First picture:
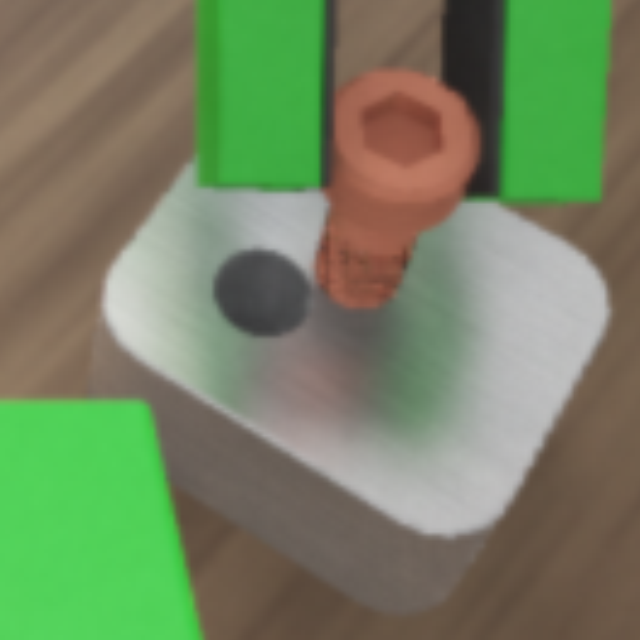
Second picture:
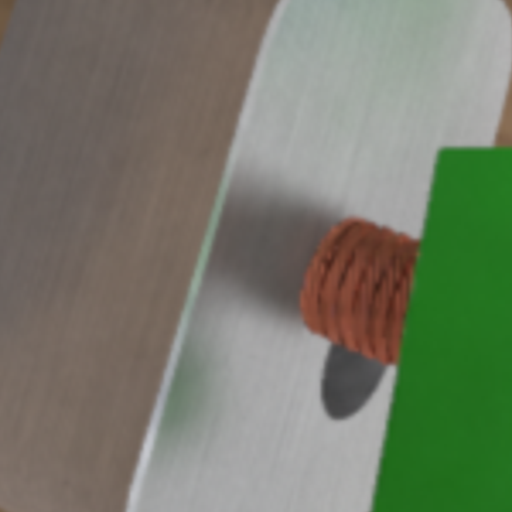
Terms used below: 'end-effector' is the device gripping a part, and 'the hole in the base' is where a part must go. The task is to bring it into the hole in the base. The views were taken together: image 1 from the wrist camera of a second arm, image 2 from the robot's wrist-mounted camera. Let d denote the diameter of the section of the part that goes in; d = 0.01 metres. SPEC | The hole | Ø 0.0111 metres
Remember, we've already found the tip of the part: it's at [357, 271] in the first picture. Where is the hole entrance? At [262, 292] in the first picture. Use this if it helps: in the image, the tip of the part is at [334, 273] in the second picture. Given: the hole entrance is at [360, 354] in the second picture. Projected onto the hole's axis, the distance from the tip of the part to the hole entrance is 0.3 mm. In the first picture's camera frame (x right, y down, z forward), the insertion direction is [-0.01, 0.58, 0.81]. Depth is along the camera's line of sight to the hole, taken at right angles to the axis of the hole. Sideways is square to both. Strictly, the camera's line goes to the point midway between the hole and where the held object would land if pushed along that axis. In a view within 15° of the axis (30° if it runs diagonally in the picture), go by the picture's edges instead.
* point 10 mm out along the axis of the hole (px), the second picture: [457, 393]

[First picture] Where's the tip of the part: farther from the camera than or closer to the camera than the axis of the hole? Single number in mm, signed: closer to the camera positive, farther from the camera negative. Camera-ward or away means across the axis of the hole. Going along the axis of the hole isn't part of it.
-6.4

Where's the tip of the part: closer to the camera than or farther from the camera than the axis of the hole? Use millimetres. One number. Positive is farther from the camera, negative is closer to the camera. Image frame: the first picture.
6.4

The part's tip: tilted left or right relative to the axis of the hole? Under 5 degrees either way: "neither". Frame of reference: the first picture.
neither
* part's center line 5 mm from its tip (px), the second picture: [385, 293]
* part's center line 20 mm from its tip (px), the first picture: [384, 184]
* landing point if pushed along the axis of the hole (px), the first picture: [356, 272]
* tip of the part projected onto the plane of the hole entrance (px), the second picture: [331, 272]

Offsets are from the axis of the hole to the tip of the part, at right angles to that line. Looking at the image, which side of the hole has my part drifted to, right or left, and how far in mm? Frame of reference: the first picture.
Right, 9.0 mm

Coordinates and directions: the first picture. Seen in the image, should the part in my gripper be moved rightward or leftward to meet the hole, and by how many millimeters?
Leftward, 9.0 mm
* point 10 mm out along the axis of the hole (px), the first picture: [275, 249]

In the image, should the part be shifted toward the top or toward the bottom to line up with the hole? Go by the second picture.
Toward the bottom
